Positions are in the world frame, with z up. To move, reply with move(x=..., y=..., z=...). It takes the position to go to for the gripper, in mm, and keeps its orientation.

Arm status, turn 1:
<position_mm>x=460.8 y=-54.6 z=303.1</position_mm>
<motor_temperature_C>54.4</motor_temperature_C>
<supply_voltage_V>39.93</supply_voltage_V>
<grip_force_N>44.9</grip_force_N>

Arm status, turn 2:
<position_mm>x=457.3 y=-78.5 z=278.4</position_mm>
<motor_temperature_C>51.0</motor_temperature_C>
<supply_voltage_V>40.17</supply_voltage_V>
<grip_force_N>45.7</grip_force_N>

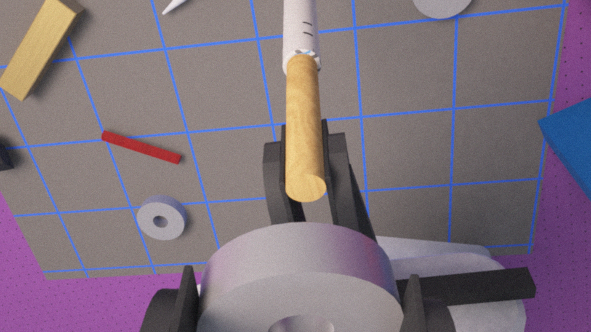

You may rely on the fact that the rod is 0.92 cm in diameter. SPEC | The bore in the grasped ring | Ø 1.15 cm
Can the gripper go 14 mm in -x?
move(x=443.3, y=-78.5, z=278.4)

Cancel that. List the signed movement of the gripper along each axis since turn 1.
x=-3.5 y=-23.9 z=-24.7

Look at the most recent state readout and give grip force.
45.7 N
